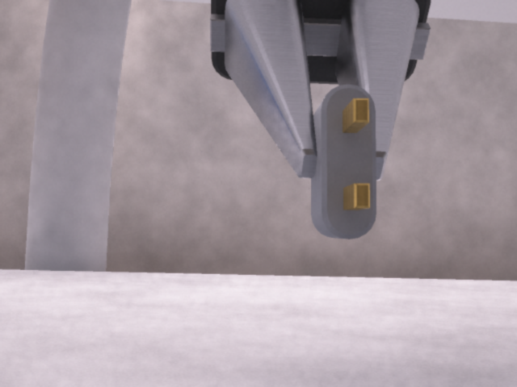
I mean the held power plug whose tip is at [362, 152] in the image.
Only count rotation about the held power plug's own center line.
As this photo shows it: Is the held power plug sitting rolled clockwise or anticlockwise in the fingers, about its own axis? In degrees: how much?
2° anticlockwise
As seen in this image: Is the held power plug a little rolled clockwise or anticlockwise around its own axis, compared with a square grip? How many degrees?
2° anticlockwise
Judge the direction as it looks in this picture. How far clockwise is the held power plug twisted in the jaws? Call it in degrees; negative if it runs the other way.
-2
